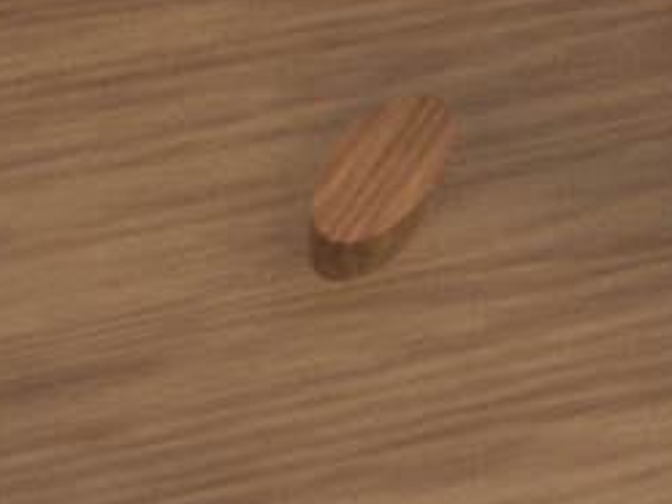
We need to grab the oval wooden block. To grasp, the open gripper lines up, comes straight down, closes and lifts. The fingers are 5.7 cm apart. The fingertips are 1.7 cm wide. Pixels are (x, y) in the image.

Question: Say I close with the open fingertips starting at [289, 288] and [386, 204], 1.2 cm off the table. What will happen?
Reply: A finger hits the oval wooden block on the way in.
